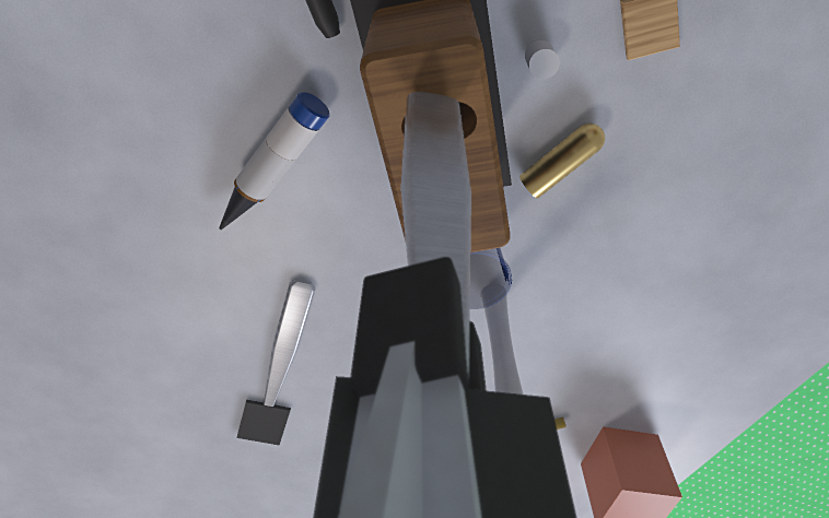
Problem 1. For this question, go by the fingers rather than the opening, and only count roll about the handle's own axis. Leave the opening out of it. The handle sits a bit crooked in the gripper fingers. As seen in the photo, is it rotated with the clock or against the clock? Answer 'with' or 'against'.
with

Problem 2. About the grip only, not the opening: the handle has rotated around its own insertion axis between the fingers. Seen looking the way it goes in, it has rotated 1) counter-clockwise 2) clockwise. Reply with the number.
2

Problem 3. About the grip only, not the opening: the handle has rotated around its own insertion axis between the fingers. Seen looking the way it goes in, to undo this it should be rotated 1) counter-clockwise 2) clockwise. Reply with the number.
1

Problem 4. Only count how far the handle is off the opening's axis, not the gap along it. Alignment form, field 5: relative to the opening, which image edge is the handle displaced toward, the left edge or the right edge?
Left edge

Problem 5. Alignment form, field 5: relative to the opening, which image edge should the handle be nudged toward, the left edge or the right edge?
Right edge

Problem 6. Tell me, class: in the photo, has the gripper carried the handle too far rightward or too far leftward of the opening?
It has carried it too far leftward.

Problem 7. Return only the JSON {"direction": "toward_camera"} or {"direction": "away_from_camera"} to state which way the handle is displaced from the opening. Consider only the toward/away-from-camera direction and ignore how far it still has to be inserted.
{"direction": "toward_camera"}

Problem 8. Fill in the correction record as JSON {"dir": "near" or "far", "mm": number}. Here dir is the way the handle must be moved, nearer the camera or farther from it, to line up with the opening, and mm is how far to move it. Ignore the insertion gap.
{"dir": "far", "mm": 8.6}

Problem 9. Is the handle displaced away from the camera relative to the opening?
No

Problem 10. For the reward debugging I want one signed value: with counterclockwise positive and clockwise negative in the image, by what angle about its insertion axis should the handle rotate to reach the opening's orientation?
21°

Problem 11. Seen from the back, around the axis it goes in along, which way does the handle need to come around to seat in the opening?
Counterclockwise
